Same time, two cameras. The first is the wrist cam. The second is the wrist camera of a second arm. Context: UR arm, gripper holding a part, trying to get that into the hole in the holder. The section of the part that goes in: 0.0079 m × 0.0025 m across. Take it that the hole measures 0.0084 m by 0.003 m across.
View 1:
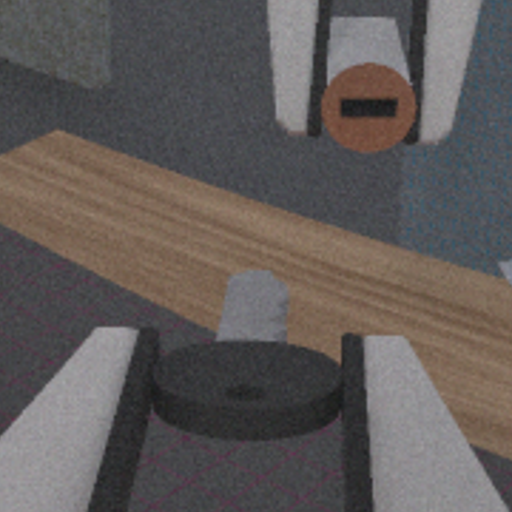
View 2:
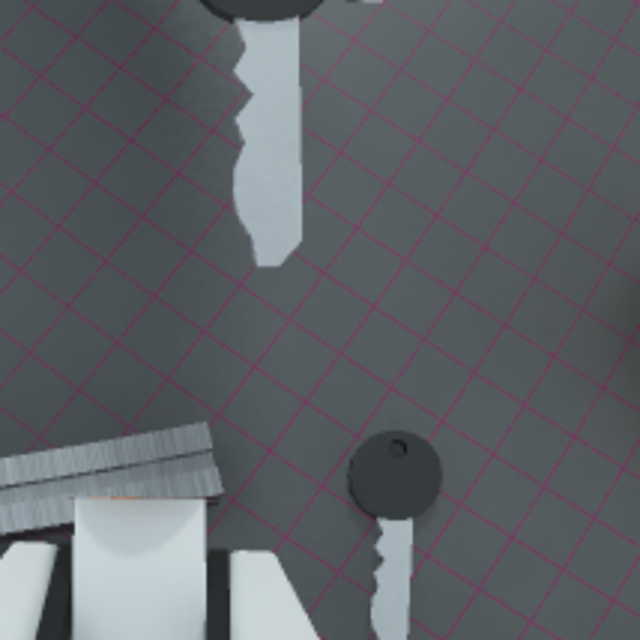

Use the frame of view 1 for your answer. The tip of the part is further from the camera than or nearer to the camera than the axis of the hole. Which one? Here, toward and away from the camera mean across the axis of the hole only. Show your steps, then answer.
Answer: View 1: tip at x=261, y=278, hole at x=368, y=108
View 2: tip at x=266, y=267, hole at x=139, y=500
Let g be the gap along the axis, d the offset away from view 1's camera, and s the offset to the right in view 1
s ≈ -14.7 mm
In view 1 it looks 20.9 mm out along the axis: 0.31 g + 0.94 d + 0.12 s = 20.9
In view 2 it looks 26.2 mm out along the axis: 1.0 g - 0.03 d = 26.2
Solving: g = 26.7 mm, d = 15.3 mm
Answer: further

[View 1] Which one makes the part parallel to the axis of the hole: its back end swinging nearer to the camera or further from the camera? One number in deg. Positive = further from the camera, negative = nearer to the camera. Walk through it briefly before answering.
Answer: Tip at x=261, y=278
30 mm back along its center line: x=251, y=360
If it were straight, that would be at x=249, y=392
The difference has a component of 30.9 px nearer to the camera
At about 7.76 px/mm, that's 30.9 / 7.76 = 4.0 mm
Its back end leans asin(4.0 / 30) = 8° that way, so its tip points further from the camera
Answer: 8

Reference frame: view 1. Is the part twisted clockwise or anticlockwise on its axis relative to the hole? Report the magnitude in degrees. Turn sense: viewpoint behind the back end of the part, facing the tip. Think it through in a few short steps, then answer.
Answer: Across its tip, its midline runs from x=252, y=278 to x=270, y=279
Matched to the hole, that would run from x=252, y=278 to x=270, y=279
So it's rolled about 0°
Answer: 0°

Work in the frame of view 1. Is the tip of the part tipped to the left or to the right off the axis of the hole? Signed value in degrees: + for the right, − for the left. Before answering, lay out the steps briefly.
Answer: Tip at x=261, y=278
30 mm back along its center line: x=251, y=360
If it were straight, that would be at x=249, y=392
The difference has a component of 1.6 px to the right
At about 9.27 px/mm, that's 1.6 / 9.27 = 0.2 mm
Its back end leans asin(0.2 / 30) = 0° that way
Answer: 0
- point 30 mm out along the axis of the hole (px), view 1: x=377, y=180
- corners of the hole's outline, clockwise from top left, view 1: x=340, y=98, x=397, y=98, x=397, y=117, x=339, y=117
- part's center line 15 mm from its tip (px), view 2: x=265, y=136
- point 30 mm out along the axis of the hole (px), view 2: x=140, y=204
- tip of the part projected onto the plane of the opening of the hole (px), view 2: x=270, y=504
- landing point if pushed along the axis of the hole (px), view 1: x=269, y=203
